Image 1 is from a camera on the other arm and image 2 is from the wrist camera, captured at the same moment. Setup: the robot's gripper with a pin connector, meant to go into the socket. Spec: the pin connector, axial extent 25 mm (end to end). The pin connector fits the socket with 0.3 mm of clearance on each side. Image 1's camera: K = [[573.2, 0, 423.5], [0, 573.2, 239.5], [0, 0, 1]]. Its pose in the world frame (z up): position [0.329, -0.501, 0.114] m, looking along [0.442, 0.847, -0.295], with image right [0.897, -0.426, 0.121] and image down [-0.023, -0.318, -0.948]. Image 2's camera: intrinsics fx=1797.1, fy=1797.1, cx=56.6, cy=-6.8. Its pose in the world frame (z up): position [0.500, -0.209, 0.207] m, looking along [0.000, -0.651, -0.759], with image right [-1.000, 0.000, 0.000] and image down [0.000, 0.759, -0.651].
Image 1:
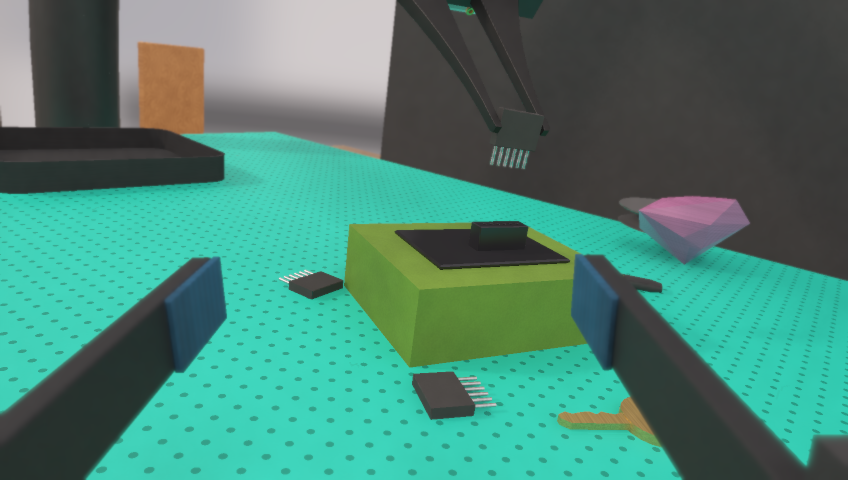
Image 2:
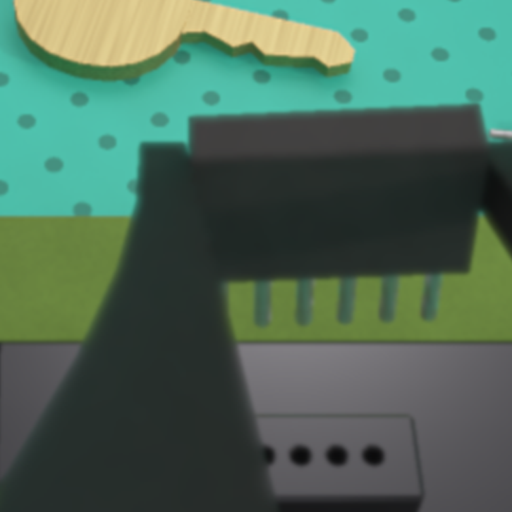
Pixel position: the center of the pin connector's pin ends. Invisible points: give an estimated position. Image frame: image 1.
(507, 166)

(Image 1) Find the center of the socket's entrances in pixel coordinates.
(500, 223)

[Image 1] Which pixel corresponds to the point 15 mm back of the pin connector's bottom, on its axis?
(516, 133)

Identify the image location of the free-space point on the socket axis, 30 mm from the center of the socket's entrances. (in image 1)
(511, 159)

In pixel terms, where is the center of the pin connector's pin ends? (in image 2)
(324, 318)

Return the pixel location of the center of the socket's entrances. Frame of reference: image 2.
(282, 455)

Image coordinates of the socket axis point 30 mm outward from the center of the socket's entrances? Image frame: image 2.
(316, 291)

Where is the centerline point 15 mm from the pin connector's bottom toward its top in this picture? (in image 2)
(331, 211)

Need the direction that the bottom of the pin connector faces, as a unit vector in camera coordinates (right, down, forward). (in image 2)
[0.07, 0.69, 0.72]

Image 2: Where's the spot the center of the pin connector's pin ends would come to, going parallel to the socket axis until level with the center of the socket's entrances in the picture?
(292, 461)

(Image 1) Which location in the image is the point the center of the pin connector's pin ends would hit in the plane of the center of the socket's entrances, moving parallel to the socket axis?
(498, 223)

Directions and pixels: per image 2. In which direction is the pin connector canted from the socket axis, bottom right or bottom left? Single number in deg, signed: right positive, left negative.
4.7

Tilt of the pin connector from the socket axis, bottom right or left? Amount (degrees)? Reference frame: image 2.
4.7° right

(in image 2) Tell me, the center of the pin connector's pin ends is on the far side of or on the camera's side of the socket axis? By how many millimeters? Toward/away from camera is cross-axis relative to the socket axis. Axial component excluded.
0.4 mm to the camera's side

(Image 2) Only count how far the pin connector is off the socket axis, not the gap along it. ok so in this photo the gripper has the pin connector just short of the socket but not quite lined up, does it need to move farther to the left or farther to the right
farther to the left

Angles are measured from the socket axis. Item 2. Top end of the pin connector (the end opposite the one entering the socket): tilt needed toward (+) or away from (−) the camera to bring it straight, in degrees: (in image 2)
2.1°

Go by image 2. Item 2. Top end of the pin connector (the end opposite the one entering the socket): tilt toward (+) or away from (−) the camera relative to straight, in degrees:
-2.1°
